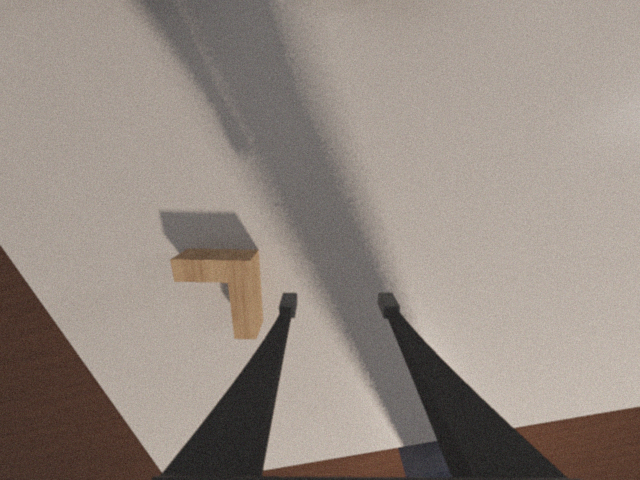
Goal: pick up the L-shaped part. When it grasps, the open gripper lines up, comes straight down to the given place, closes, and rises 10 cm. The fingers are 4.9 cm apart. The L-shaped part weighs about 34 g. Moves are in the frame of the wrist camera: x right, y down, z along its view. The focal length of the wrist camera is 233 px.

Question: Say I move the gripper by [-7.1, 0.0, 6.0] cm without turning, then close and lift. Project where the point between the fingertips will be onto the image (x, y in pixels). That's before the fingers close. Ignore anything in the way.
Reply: [250, 281]

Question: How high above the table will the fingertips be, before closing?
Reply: 0.9 cm

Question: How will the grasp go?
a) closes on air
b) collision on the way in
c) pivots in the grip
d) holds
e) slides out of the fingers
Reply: d

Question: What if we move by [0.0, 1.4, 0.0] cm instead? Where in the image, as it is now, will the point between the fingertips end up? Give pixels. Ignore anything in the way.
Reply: [337, 320]

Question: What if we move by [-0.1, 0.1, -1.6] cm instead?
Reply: [337, 306]
